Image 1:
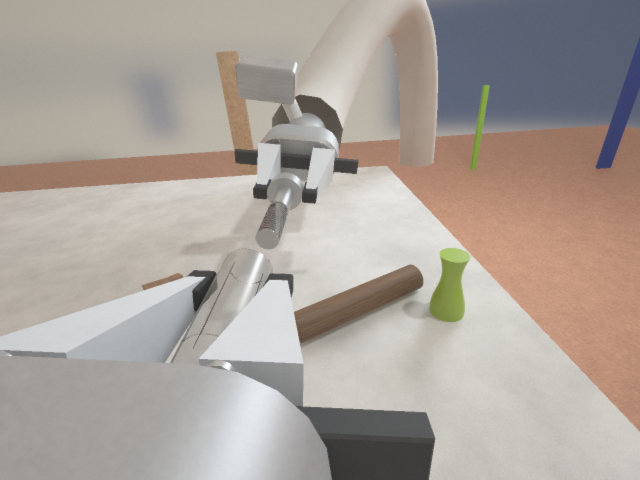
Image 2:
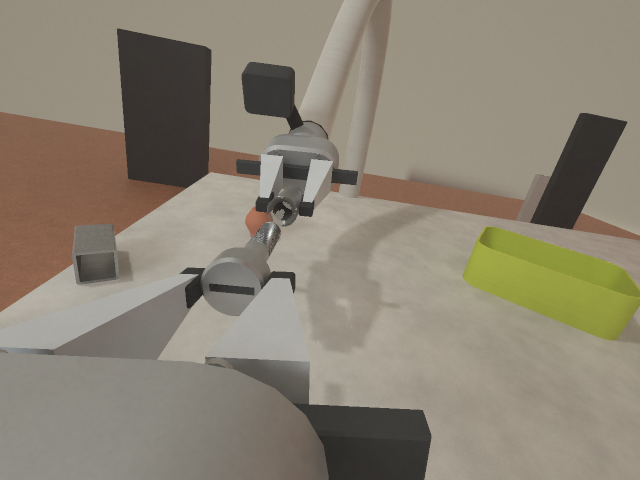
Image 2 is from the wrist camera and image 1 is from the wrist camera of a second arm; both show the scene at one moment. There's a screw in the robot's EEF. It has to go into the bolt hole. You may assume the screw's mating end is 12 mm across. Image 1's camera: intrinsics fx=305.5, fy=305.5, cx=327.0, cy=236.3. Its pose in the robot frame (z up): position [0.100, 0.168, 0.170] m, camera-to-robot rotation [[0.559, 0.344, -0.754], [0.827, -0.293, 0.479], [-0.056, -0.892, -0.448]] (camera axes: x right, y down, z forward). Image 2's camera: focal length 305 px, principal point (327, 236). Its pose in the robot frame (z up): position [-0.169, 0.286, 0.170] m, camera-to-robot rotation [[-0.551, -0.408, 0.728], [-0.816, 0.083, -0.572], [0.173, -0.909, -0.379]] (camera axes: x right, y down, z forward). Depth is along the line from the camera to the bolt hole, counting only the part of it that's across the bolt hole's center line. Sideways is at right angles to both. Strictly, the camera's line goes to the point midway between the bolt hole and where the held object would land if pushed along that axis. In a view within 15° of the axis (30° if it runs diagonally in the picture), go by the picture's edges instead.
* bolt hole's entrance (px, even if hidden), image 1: (248, 268)
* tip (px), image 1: (267, 240)
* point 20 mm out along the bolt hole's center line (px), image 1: (259, 240)
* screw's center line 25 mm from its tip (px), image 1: (276, 216)
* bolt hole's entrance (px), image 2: (282, 211)
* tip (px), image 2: (270, 231)
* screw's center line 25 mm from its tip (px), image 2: (260, 247)
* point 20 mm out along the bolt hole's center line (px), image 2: (276, 218)
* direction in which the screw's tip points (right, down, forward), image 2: [0.02, -0.31, 0.95]
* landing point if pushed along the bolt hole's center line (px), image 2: (279, 219)
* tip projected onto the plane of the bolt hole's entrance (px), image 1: (252, 278)
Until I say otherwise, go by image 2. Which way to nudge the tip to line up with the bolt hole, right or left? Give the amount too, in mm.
2 mm right
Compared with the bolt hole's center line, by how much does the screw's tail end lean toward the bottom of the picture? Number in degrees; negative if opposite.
2
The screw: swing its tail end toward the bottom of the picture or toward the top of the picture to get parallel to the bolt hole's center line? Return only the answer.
up
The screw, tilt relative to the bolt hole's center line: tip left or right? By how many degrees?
0 degrees
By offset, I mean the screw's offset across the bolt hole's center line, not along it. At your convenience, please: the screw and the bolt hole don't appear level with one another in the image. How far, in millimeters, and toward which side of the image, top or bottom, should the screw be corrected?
Toward the top, 5 mm
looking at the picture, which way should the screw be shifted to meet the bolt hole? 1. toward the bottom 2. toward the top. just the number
2
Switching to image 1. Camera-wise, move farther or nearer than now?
Nearer
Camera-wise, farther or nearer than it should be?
Farther
